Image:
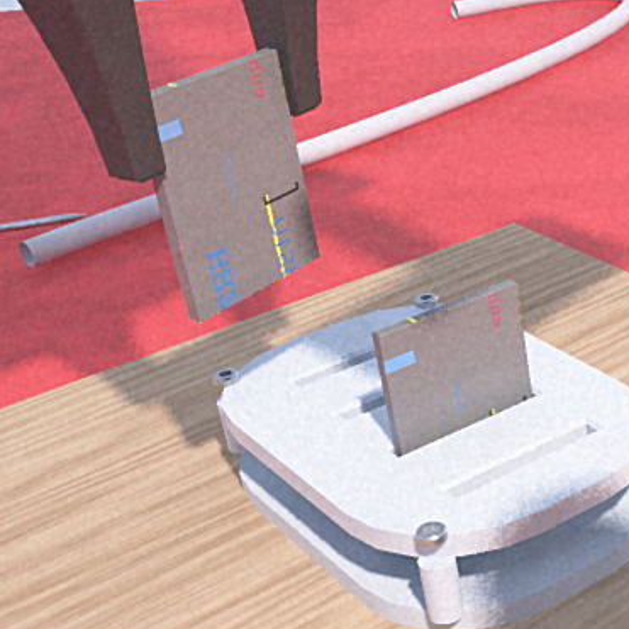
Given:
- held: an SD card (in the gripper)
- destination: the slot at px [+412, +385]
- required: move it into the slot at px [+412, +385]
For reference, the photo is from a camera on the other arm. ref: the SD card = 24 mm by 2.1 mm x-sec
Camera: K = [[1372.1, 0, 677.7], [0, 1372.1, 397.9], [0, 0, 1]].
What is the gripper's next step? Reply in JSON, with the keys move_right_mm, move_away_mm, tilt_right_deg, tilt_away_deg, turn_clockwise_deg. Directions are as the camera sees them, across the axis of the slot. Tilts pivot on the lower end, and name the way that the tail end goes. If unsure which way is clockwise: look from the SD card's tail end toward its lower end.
{"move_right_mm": 19.5, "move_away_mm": 6.6, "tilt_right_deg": 0, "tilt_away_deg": 0, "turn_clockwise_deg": 19}
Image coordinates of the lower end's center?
(258, 288)
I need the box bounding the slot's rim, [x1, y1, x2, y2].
[337, 355, 482, 418]
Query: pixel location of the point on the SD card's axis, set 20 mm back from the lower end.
(226, 157)
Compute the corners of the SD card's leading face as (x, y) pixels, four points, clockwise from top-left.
(190, 320), (310, 256), (320, 258), (200, 323)
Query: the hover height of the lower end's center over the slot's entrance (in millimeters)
24.1 mm
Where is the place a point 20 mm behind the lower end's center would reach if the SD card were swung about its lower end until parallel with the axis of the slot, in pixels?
(226, 157)
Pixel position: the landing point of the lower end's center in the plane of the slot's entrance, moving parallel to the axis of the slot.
(291, 429)
